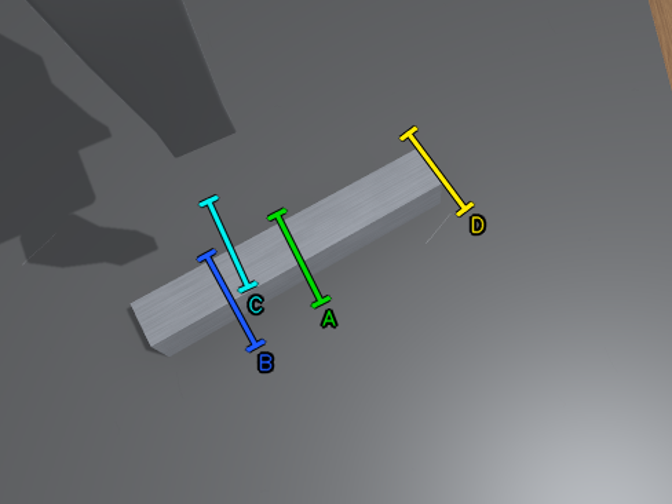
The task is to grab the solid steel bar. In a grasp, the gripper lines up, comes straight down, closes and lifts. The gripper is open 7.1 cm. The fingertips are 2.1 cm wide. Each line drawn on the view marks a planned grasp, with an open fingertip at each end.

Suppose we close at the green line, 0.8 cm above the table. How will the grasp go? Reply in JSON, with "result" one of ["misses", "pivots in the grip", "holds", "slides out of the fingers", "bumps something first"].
{"result": "holds"}
